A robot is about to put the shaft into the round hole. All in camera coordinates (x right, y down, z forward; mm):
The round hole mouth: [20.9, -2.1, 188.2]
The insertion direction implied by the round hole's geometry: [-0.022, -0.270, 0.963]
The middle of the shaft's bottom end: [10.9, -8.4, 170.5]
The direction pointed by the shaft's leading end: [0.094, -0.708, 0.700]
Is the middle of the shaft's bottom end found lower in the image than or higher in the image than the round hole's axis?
Higher
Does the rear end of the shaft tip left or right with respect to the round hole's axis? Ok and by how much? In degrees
6 deg left
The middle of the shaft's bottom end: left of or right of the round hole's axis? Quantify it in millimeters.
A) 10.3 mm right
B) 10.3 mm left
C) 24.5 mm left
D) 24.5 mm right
B
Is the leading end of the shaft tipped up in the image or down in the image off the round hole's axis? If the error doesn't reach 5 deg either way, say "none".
Up
